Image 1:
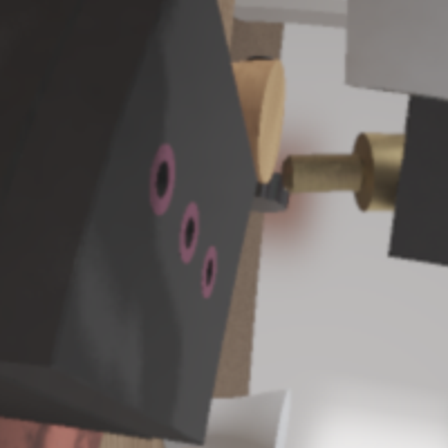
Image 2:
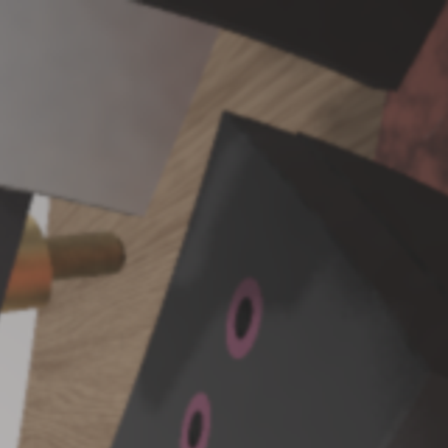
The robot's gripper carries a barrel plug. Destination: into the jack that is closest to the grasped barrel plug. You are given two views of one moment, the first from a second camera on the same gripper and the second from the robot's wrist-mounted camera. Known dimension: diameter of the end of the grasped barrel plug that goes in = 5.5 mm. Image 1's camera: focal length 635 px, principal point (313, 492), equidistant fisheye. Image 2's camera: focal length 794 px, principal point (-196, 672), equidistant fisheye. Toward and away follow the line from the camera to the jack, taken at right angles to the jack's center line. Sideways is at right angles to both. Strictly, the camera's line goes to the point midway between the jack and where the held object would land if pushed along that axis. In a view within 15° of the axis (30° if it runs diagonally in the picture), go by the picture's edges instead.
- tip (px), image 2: (118, 252)
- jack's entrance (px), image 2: (243, 318)
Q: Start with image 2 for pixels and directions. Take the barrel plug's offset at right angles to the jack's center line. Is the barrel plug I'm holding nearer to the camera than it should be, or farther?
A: It's nearer than it should be.
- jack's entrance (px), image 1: (162, 179)
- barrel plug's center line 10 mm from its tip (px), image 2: (42, 260)
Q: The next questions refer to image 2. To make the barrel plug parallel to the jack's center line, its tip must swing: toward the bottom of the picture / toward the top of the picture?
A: down
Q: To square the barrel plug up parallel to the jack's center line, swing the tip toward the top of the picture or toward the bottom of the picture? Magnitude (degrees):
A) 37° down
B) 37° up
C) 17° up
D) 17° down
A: D
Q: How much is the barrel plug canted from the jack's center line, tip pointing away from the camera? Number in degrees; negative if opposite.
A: 11
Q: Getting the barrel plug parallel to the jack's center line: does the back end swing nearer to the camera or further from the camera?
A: further
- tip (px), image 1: (283, 174)
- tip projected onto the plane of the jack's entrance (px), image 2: (255, 288)
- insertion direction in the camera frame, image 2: [0.99, 0.15, -0.07]
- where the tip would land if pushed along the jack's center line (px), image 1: (154, 164)
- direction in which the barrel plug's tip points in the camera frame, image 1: [-0.98, 0.13, -0.17]
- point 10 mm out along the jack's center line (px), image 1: (228, 184)
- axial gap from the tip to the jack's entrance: 18.5 mm
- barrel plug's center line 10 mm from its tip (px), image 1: (355, 172)
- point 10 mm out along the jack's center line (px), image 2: (173, 299)
